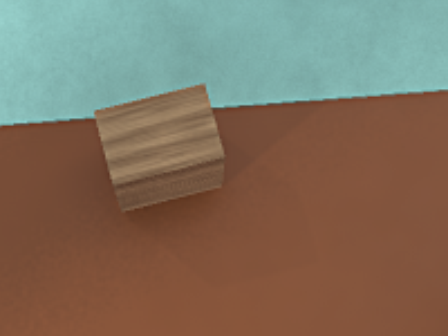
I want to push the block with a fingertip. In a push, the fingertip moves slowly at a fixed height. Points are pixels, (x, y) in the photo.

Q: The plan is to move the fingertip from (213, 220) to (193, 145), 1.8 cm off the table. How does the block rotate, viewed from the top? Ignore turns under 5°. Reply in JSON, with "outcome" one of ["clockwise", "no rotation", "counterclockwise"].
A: {"outcome": "counterclockwise"}
